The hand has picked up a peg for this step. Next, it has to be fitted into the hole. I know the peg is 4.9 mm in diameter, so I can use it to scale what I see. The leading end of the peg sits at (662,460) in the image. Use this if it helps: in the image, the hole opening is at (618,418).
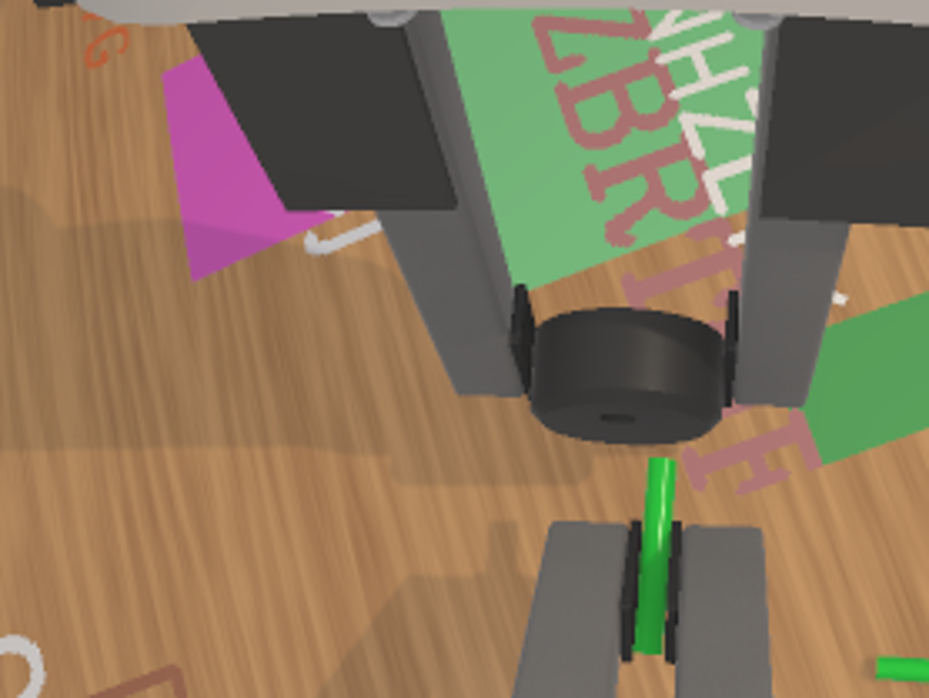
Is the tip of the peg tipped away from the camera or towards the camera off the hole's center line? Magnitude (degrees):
Towards, 2°
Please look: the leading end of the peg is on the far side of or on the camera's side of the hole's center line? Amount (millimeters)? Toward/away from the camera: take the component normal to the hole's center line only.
Hard to tell from this view: probably between 4.0 mm to the camera's side and 7.0 mm to the far side. A closer look or another angle would help.
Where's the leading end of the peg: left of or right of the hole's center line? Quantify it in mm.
Right, 8.0 mm
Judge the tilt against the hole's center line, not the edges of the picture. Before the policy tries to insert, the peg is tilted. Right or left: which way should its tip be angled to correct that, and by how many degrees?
Left, 2 degrees
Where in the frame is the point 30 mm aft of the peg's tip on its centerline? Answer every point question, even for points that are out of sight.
(649,637)
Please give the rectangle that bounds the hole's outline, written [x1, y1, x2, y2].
[598, 413, 637, 423]
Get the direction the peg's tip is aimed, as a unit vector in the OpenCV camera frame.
[0.07, -0.99, 0.12]
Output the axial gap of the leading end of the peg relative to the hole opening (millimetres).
7.3 mm
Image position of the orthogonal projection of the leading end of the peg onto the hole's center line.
(615,460)
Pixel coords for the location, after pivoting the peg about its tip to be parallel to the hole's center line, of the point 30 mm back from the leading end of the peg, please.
(654,637)
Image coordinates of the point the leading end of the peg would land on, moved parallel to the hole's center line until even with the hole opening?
(664,418)
